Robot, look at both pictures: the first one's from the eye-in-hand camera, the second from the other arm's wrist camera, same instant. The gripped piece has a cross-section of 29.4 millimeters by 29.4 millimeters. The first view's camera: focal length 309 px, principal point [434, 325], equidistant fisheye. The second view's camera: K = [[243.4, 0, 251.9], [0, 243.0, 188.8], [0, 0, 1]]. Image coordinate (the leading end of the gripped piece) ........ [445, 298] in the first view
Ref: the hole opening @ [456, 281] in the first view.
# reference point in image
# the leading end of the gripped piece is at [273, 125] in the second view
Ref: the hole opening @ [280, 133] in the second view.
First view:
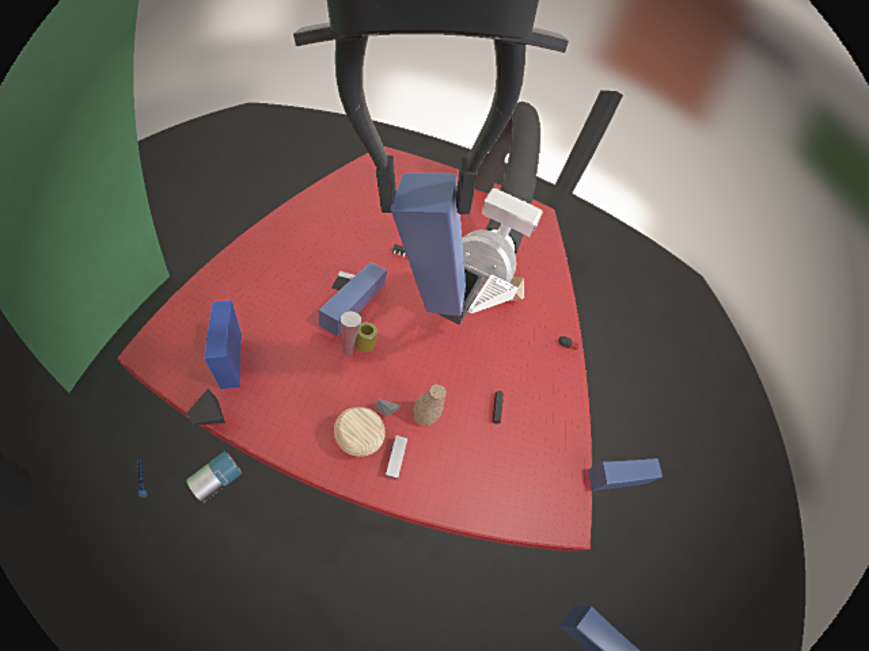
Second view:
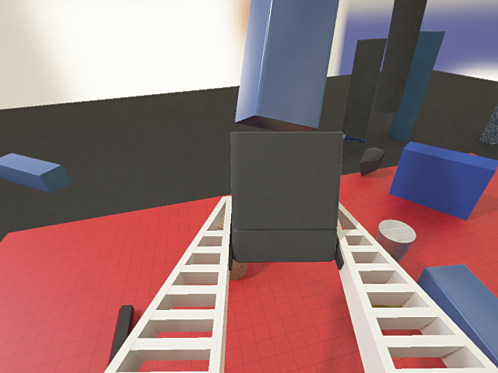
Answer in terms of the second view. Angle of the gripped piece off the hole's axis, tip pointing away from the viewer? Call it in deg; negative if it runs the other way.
-5
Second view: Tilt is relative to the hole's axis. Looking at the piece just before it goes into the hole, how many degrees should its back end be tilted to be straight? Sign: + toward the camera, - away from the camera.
+5°
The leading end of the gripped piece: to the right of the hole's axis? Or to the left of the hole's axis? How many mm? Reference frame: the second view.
2.9 mm left
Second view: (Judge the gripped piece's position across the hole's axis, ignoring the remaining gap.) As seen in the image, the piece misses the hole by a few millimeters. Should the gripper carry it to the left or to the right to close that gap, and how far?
To the right, 2.9 mm
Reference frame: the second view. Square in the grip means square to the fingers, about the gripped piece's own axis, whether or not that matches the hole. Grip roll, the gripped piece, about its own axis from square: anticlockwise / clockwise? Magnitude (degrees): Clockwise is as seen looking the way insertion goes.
10° clockwise
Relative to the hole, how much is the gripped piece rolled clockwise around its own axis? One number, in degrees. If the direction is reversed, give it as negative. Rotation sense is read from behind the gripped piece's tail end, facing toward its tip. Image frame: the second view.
-19
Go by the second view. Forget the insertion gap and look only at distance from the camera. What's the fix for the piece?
Move it toward the camera.
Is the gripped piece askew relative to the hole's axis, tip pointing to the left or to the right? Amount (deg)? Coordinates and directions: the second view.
8° left
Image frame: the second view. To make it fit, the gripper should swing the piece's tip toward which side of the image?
Right
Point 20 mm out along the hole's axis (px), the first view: [458, 269]
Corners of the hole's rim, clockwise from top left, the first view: [448, 261], [479, 276], [464, 303], [432, 287]
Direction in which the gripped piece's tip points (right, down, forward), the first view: [0.12, 0.38, 0.92]
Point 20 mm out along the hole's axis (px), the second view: [281, 76]
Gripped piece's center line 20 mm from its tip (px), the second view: [280, 80]
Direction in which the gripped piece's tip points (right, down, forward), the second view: [-0.14, 0.98, 0.11]
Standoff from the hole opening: 4.5 mm
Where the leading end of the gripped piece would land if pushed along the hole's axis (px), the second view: [273, 135]
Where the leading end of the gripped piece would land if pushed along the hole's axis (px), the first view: [445, 300]
